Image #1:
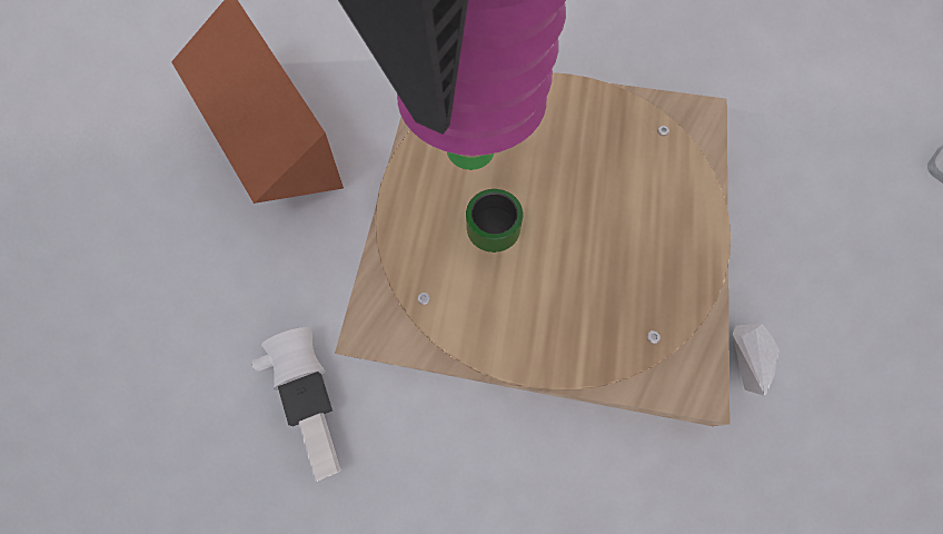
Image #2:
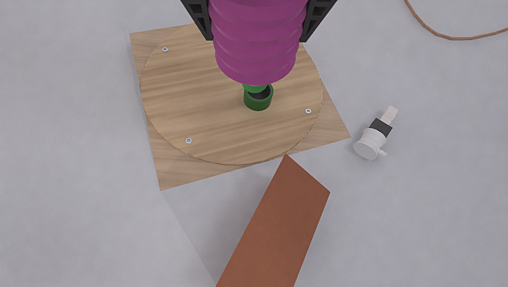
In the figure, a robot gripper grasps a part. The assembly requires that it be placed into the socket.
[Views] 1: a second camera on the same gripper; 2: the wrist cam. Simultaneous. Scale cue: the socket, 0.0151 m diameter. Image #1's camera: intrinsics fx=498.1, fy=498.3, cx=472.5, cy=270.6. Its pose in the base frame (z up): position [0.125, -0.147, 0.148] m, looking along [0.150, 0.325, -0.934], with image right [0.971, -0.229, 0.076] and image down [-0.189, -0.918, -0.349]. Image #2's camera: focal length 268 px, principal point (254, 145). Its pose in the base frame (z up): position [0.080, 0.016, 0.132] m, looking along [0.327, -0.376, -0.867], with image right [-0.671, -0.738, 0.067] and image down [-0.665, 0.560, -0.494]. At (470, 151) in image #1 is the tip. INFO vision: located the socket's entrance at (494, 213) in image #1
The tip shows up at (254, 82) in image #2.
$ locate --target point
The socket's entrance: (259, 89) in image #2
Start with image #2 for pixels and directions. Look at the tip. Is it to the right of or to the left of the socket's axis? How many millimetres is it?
3.4 mm left
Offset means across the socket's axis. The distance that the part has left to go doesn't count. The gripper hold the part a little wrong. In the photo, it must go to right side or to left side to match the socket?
Right side
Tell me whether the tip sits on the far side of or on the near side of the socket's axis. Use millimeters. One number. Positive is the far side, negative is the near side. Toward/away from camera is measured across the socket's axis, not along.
-12.4
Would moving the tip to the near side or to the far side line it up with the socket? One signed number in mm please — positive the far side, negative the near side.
+12.4
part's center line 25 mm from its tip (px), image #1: (472, 91)
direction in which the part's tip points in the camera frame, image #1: [-0.02, 0.42, 0.91]
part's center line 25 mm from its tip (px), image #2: (255, 50)
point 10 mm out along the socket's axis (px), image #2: (260, 80)
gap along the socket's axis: 21.6 mm
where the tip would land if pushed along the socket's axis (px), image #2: (251, 104)
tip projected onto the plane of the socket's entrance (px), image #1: (471, 187)
